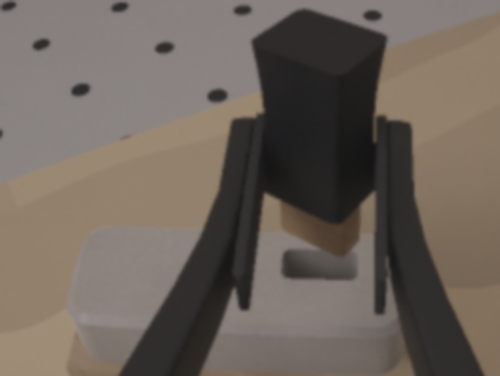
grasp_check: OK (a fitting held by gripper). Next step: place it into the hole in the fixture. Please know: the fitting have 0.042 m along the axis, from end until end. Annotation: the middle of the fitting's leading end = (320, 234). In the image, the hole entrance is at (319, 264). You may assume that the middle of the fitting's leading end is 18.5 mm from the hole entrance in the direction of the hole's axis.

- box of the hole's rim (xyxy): [279, 248, 358, 280]
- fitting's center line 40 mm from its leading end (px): (319, 48)
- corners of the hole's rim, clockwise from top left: (282, 248), (358, 250), (357, 280), (279, 278)
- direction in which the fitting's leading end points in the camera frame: [-0.02, 0.79, 0.61]
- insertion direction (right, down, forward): [-0.01, 0.70, 0.71]
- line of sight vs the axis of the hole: 37 deg
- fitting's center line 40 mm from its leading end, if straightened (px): (314, 68)
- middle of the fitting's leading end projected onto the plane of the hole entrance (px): (322, 291)
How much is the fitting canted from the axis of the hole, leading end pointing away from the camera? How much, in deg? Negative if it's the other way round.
-7
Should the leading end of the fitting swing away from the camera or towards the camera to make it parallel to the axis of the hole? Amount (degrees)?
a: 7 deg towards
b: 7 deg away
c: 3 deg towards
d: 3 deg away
b
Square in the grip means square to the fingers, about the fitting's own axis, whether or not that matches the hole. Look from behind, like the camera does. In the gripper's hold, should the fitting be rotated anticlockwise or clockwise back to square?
It should be rotated anticlockwise by 32 degrees.
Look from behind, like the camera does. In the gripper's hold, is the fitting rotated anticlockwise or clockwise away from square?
It's rotated clockwise by 32 degrees.
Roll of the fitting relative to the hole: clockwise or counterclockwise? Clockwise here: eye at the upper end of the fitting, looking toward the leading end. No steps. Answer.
clockwise
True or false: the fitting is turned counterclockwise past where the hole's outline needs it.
False
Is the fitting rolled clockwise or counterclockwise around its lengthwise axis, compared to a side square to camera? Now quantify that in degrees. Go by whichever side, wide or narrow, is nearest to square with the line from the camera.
clockwise, 35 deg
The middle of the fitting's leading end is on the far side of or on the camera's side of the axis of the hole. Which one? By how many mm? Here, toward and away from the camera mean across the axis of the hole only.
camera's side, 7.0 mm
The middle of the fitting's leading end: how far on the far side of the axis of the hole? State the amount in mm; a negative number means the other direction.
-7.0
